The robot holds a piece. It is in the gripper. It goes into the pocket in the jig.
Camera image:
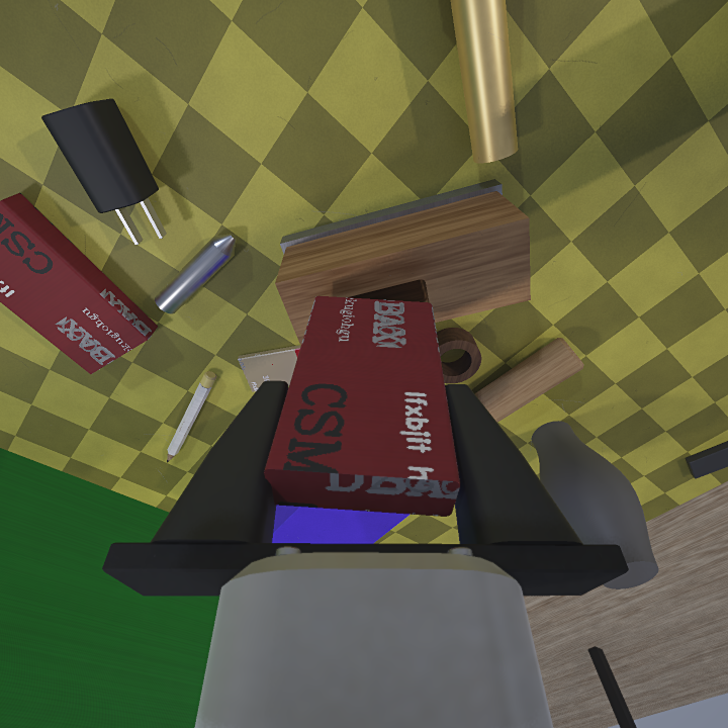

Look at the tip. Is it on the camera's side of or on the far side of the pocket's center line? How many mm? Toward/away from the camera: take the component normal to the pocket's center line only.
camera's side, 2.4 mm
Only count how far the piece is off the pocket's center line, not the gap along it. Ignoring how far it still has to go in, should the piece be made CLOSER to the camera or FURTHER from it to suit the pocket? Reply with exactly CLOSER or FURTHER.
FURTHER
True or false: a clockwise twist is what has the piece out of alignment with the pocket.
True
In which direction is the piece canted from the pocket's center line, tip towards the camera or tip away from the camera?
towards
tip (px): (372, 315)
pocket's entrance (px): (373, 308)
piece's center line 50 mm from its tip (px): (367, 394)
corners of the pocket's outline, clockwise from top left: (314, 305), (424, 278), (430, 310), (325, 335)
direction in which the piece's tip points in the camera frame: [0.05, -0.62, 0.79]
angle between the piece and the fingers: 12.2 degrees
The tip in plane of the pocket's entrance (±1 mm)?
no
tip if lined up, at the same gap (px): (374, 320)
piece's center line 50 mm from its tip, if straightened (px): (381, 390)
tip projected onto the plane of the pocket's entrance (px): (371, 303)
